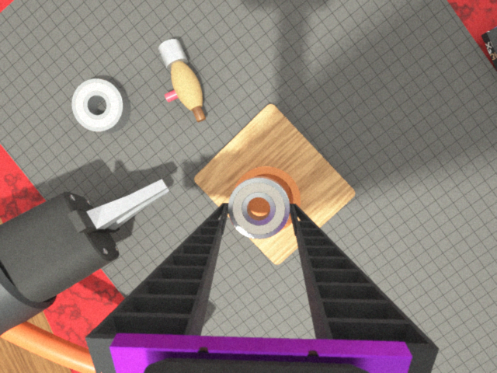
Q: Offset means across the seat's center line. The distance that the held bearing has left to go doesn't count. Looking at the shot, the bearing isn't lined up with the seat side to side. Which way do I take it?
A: Right
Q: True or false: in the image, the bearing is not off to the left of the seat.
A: False
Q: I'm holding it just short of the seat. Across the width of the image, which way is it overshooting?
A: To the left.
